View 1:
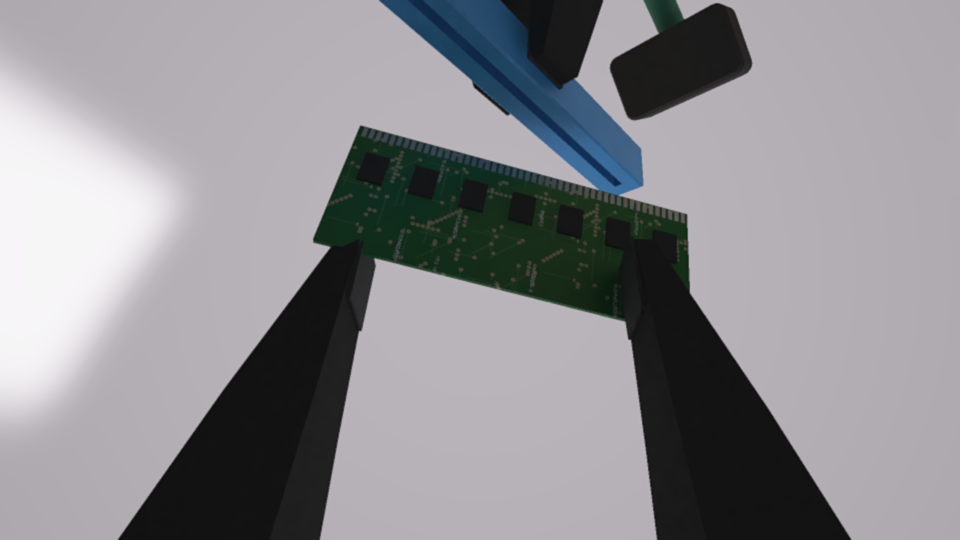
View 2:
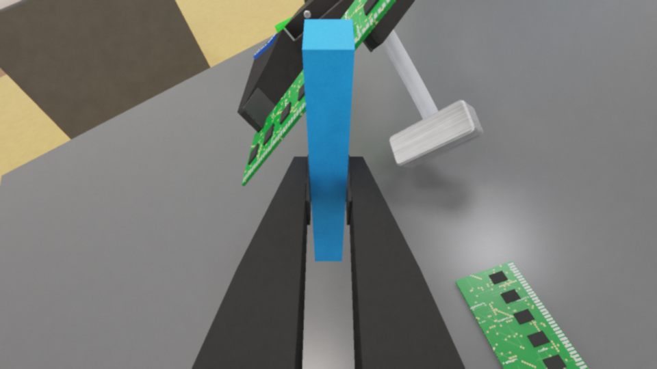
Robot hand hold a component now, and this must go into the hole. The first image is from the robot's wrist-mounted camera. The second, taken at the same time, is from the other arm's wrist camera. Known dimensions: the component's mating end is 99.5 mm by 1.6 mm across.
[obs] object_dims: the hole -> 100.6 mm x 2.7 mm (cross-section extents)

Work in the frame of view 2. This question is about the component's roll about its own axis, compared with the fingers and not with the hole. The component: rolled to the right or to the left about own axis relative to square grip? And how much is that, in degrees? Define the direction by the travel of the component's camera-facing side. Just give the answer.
Left, 12°
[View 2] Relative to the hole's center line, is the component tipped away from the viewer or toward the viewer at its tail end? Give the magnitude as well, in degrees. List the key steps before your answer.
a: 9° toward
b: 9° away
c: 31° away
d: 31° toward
Leading end at (304, 110)
10 mm back along its center line: (305, 97)
If it were straight, that would be at (305, 94)
The difference has a component of 3.0 px away from the viewer
At about 2.02 px/mm, that's 3.0 / 2.02 = 1.5 mm
Its tail end leans asin(1.5 / 10) = 9° that way, so its leading end points toward the viewer
Answer: b
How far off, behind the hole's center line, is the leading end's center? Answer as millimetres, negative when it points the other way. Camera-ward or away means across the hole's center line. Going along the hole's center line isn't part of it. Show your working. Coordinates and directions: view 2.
View 2: leading end at (304, 110), hole at (329, 157)
View 1: leading end at (526, 171), hole at (524, 100)
Let g be the gap along the axis, d the offset away from view 2's camera, and s the offset to the right in view 2
s ≈ -10.5 mm
In view 2 it looks 18.0 mm out along the axis: 0.73 g - 0.69 d - 0.03 s = 18.0
In view 1 it looks 1.6 mm across the axis (right is positive): -0.68 d + 0.73 s = 1.6
Solving: g = 11.3 mm, d = -13.6 mm
Answer: -13.6
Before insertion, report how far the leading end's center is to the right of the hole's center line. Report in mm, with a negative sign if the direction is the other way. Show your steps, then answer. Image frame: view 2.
Leading end at (304, 110), hole at (329, 157)
Gap along the axis ≈ 11.4 mm
Pushed straight in, it lands at (302, 130)
Its miss has a component of 27.6 px to the left
Scale that way ≈ 2.63 px/mm
Offset = 27.6 / 2.63 = 10.5 mm
Answer: -10.5
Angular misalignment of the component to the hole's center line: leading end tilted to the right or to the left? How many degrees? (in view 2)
Left, 1°
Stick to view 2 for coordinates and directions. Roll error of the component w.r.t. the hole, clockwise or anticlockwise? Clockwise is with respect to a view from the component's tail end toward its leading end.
Anticlockwise
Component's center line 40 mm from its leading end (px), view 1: (507, 287)
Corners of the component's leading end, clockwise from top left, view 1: (369, 127), (679, 211), (676, 214), (369, 131)
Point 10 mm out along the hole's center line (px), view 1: (523, 128)
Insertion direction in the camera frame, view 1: [0.07, -0.90, 0.43]
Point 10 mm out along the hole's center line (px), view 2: (329, 139)
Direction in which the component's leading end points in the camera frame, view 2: [0.00, 0.67, -0.74]
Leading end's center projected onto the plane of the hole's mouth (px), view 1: (528, 141)
